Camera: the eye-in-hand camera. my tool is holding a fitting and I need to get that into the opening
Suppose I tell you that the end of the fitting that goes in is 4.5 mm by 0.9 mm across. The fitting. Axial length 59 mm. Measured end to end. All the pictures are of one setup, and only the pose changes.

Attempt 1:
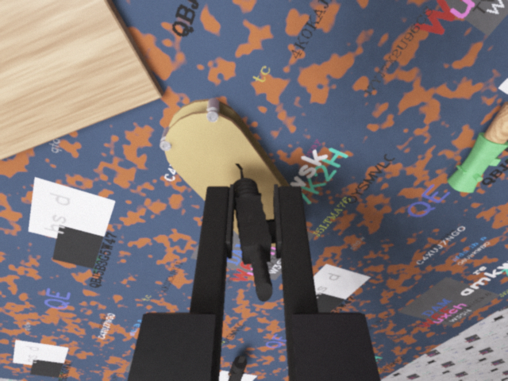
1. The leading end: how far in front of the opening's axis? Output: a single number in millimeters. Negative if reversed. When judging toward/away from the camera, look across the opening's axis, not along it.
1.2
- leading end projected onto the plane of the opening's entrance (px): (240, 164)
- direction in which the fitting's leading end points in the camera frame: [-0.15, -0.63, 0.76]

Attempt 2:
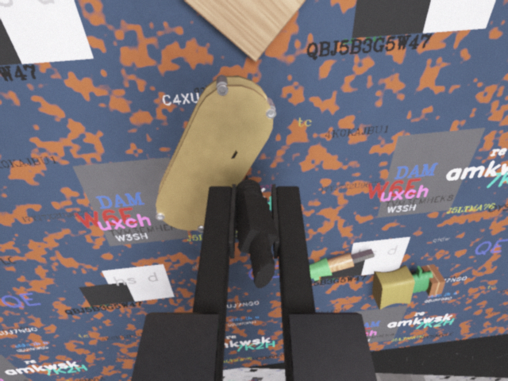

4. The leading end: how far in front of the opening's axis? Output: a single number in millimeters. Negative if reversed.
0.5
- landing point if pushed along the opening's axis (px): (241, 153)
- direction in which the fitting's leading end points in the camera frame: [-0.11, -0.48, 0.87]

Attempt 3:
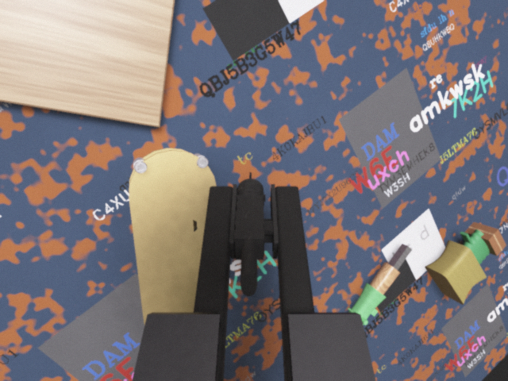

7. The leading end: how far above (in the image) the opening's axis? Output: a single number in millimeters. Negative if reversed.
20.0
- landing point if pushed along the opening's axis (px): (249, 175)
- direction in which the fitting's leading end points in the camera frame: [0.00, -0.56, 0.83]

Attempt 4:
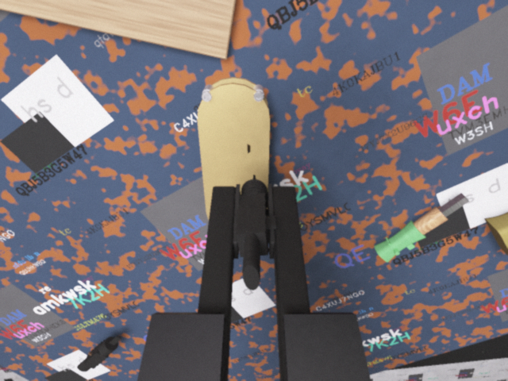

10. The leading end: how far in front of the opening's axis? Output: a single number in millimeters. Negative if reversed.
-0.7
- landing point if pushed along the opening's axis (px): (254, 150)
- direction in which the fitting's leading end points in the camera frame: [0.02, -0.49, 0.87]

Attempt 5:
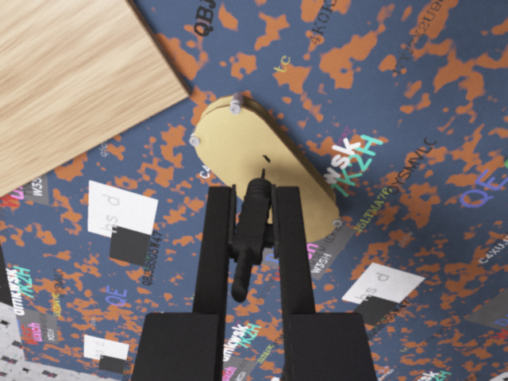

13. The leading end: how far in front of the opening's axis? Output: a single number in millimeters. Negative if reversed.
-0.8
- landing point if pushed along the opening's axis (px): (264, 159)
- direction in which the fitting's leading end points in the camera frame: [0.15, -0.65, 0.75]

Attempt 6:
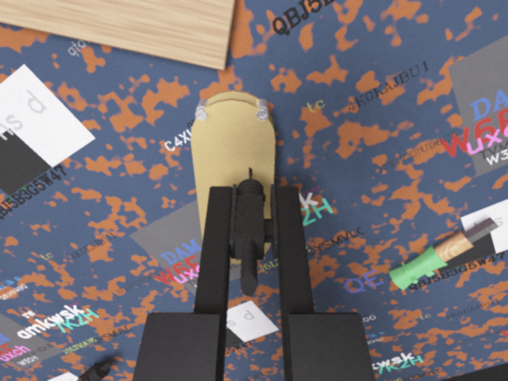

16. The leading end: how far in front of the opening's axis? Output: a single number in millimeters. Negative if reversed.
0.0
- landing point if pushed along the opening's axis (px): (250, 172)
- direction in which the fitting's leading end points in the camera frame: [0.00, -0.56, 0.83]

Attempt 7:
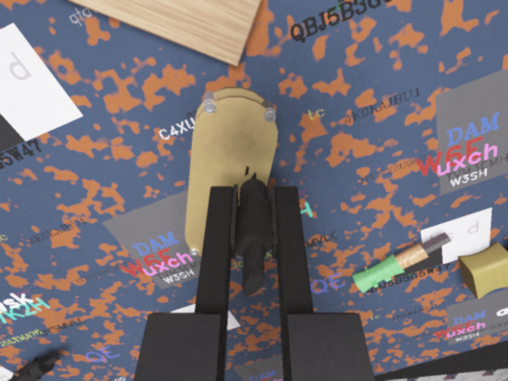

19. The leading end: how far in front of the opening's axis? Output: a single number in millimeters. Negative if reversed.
-0.3
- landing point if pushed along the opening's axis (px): (252, 170)
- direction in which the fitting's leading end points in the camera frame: [0.00, -0.56, 0.83]

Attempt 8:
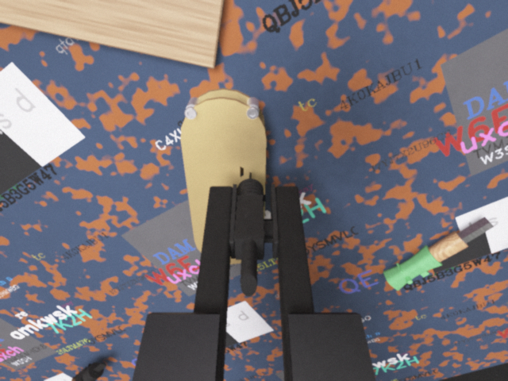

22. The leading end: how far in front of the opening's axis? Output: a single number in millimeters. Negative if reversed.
-0.8
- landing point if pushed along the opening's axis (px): (250, 173)
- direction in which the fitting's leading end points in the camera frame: [0.00, -0.56, 0.83]
